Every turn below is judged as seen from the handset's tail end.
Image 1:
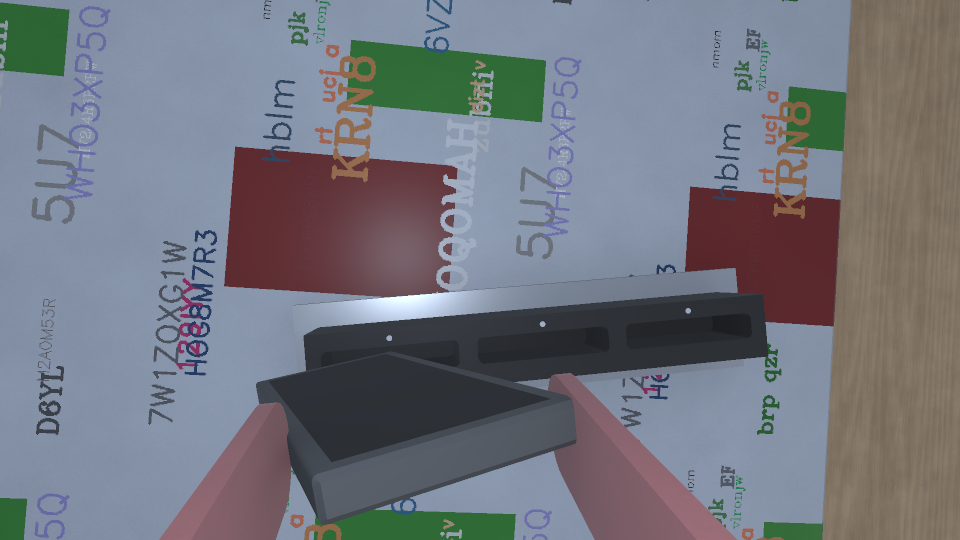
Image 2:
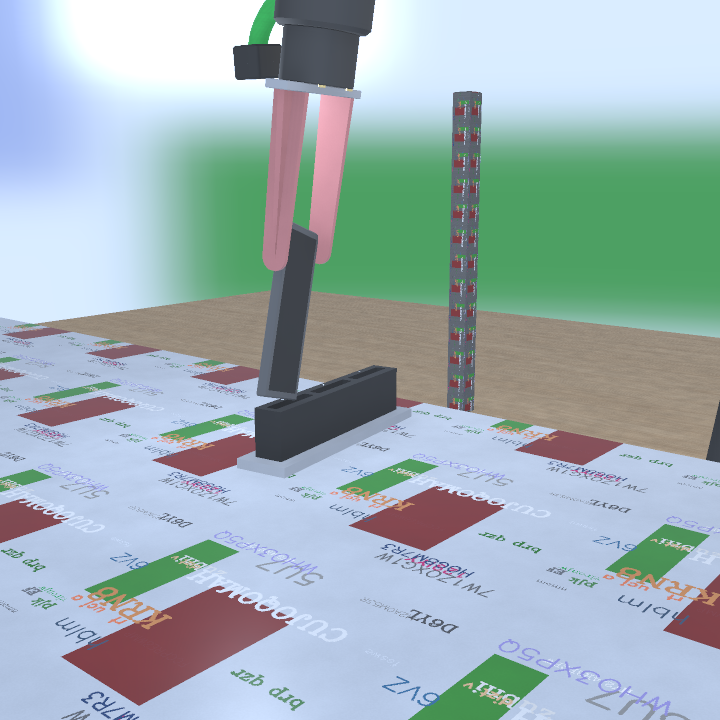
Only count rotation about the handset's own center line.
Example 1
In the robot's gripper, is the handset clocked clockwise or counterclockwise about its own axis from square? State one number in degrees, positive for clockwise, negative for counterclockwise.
-6
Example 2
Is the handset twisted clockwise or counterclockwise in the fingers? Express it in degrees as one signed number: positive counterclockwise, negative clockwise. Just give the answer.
6
